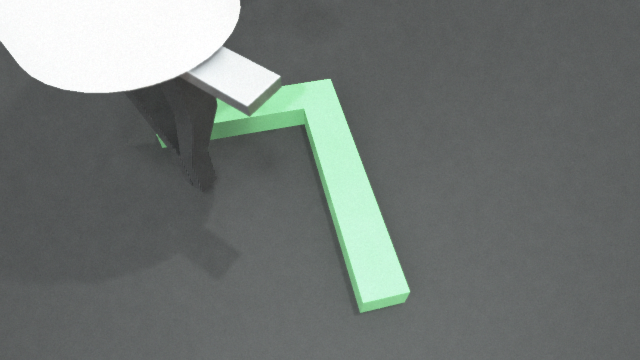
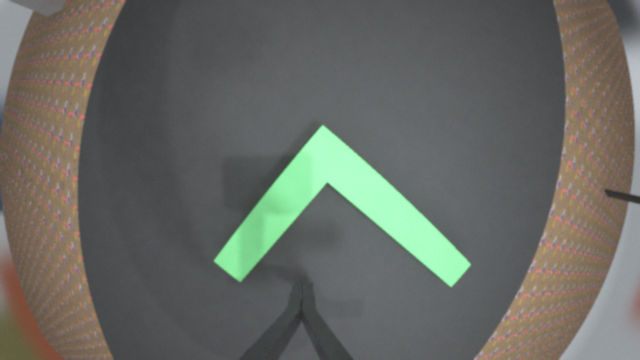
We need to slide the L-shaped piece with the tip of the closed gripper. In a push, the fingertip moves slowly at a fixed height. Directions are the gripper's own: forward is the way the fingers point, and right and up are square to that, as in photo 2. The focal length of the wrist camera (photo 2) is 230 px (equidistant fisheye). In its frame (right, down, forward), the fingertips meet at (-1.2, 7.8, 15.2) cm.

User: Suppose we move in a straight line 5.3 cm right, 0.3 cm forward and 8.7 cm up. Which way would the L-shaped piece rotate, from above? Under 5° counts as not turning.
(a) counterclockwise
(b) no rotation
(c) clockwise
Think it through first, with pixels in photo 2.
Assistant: The push goes from (303, 289) to (384, 166).
In photo 2, it goes mostly up.
The center of mass is at (350, 220).
The push's line passes through the center of mass.
Pushing up, through the center of mass, slides it with almost no turn.
Answer: b

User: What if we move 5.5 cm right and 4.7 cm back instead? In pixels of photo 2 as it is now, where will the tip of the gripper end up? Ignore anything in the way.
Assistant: (397, 330)

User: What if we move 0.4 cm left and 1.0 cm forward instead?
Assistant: (298, 281)
